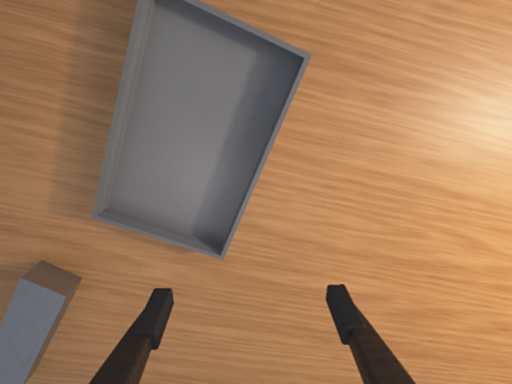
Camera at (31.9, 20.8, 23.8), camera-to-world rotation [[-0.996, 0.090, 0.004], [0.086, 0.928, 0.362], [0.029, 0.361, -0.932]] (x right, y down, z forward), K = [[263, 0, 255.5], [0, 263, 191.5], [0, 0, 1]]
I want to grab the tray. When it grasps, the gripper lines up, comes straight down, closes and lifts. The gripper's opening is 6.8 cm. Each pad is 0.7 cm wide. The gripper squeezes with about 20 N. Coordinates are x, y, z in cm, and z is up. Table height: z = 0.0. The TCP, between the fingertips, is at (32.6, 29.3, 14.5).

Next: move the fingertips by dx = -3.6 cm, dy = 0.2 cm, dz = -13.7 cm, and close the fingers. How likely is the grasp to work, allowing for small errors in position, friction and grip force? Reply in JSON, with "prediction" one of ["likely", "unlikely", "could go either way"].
{"prediction": "unlikely"}

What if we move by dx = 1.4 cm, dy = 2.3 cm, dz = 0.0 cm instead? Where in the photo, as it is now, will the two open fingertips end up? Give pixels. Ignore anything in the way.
(153, 337) and (295, 333)

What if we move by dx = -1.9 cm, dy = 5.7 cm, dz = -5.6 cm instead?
(235, 299) and (329, 297)

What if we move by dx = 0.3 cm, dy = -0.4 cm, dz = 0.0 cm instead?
(164, 288) and (319, 285)

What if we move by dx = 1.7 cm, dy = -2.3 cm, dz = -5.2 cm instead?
(160, 204) and (274, 202)
